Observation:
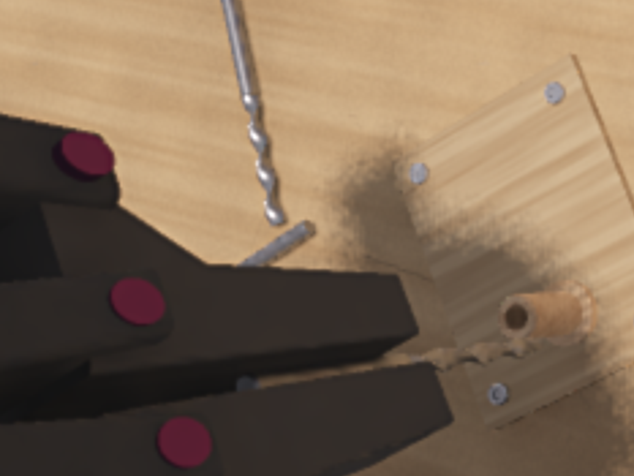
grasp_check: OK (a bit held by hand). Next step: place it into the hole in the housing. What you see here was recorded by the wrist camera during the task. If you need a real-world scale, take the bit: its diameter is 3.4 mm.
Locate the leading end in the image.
(535, 346)
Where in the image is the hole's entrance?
(515, 317)
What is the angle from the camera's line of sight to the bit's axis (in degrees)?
35.7°
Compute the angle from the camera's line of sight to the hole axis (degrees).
36.7°
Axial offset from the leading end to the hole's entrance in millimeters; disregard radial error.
3.1 mm
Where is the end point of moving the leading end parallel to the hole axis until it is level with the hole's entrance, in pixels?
(546, 345)
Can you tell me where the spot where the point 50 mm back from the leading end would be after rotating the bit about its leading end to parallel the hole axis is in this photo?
(253, 387)
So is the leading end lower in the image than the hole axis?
Yes
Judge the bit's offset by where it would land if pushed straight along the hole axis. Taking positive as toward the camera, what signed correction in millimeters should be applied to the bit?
-5.5 mm
